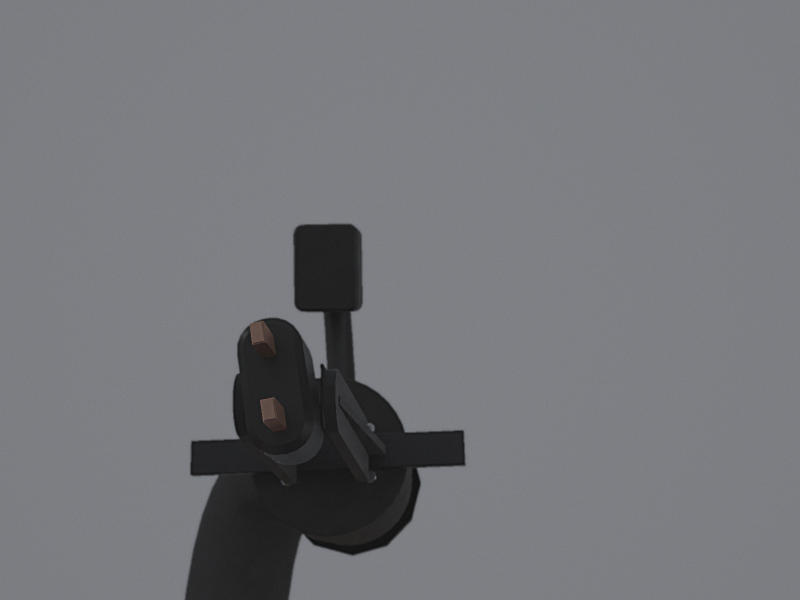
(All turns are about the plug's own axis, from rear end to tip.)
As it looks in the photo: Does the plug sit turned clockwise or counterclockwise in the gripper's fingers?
counterclockwise
